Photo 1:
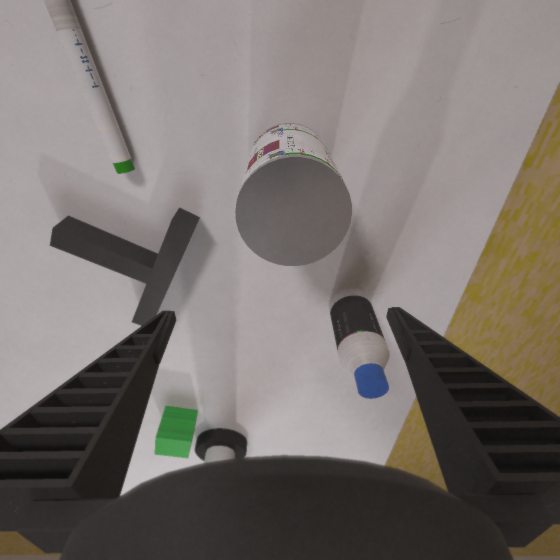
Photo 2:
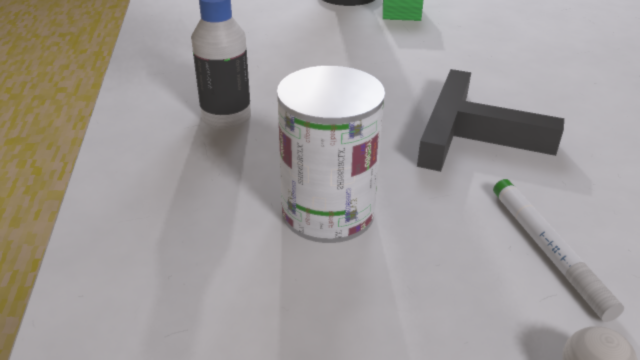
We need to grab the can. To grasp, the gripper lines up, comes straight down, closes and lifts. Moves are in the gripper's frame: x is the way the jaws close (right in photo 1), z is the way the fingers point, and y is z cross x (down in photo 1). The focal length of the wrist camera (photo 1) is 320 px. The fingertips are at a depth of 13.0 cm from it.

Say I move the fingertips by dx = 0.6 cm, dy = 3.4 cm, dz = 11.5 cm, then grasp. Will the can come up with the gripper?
No.
